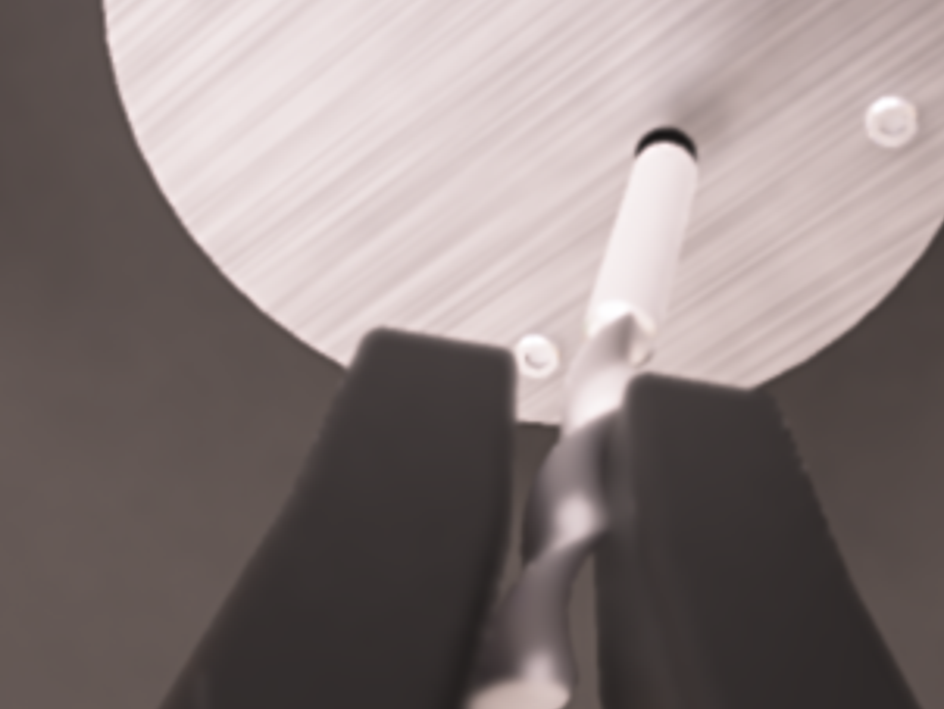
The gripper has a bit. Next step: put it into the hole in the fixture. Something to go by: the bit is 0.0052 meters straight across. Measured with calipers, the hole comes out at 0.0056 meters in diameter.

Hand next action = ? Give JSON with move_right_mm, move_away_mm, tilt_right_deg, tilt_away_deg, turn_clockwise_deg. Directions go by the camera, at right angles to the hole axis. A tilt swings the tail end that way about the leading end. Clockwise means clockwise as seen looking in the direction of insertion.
{"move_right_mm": -0.2, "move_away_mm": 1.1, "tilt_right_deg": 3, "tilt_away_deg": 0, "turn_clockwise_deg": 0}

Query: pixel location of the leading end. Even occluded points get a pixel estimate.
[666, 170]

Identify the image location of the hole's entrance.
[666, 155]

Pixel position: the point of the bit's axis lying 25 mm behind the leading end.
[626, 312]

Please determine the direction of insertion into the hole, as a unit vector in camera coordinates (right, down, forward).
[0.12, -0.40, 0.91]

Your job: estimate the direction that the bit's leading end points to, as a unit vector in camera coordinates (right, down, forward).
[0.17, -0.40, 0.90]

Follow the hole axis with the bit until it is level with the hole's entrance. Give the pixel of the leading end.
[670, 143]
